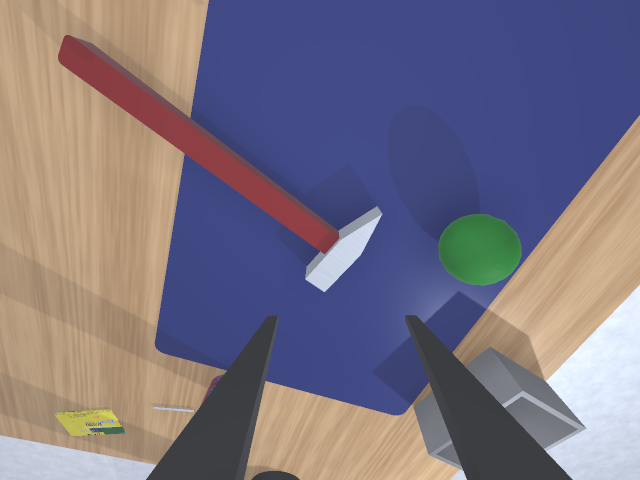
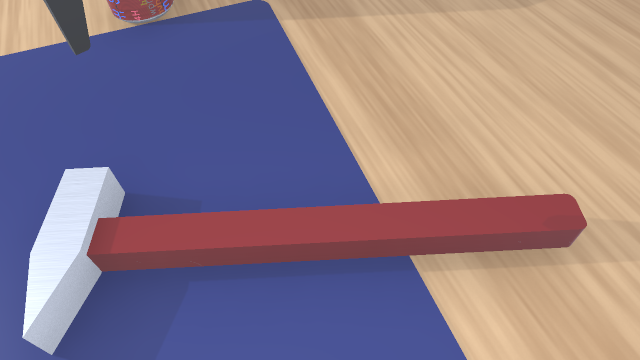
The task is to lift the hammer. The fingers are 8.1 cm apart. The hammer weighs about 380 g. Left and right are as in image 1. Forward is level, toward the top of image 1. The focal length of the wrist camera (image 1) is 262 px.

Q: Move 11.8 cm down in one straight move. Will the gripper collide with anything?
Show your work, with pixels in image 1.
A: Path of the gripper's tip: (341, 317) to (334, 241)
Height above the table: 10.3 cm to -1.5 cm
After 10.3 cm, a finger hits the table at (375, 249).
Answer: Yes.
